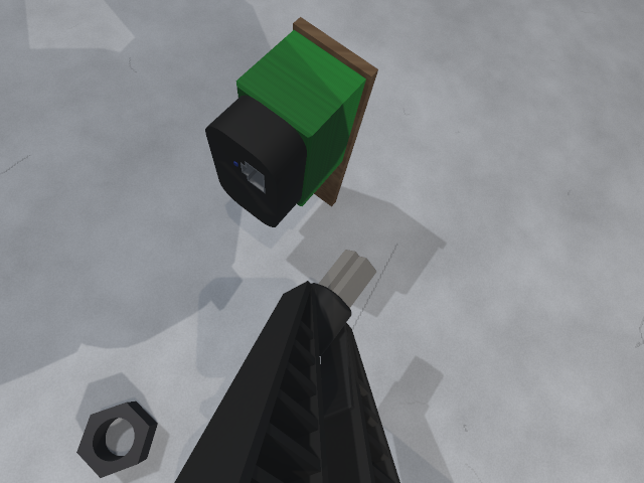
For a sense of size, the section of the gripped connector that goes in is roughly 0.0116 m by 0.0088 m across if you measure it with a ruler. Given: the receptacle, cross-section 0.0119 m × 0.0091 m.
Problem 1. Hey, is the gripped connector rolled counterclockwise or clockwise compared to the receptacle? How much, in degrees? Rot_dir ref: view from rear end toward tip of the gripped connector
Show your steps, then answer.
Across its tip, its midline runs from [352, 252] to [366, 270]
Matched to the receptacle, that would run from [348, 253] to [370, 269]
So it's rolled about 38° clockwise
Answer: 38° clockwise
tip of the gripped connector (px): [359, 261]
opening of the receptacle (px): [255, 178]
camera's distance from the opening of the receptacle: 13.9 cm
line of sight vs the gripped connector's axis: 70°
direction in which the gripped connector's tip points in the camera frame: [0.60, -0.73, 0.33]
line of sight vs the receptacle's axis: 71°
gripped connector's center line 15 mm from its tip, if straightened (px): [331, 297]
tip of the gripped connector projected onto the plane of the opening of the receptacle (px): [363, 257]
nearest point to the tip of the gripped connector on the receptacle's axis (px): [251, 181]
